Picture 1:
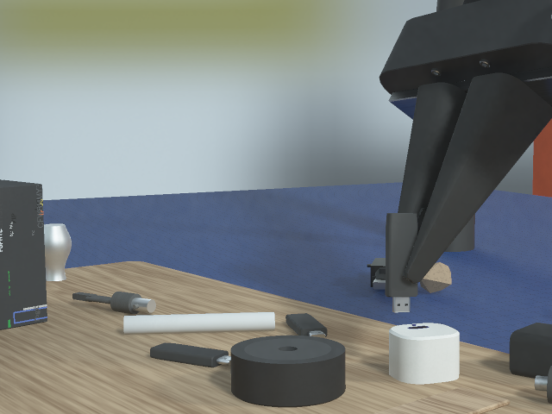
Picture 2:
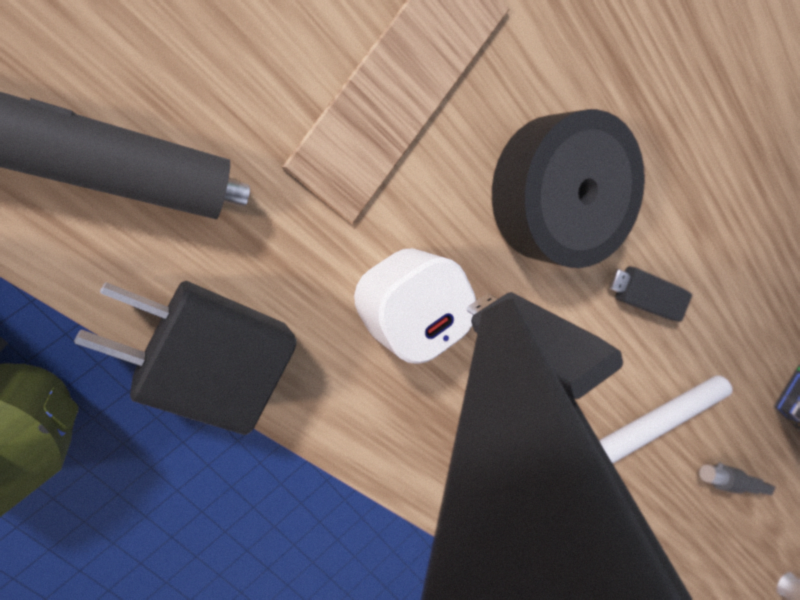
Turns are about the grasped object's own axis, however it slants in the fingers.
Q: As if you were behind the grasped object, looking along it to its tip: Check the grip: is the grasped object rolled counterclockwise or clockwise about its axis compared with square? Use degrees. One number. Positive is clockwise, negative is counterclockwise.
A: 13

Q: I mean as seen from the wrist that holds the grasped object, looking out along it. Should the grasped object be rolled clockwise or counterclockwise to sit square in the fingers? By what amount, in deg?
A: 13° counterclockwise
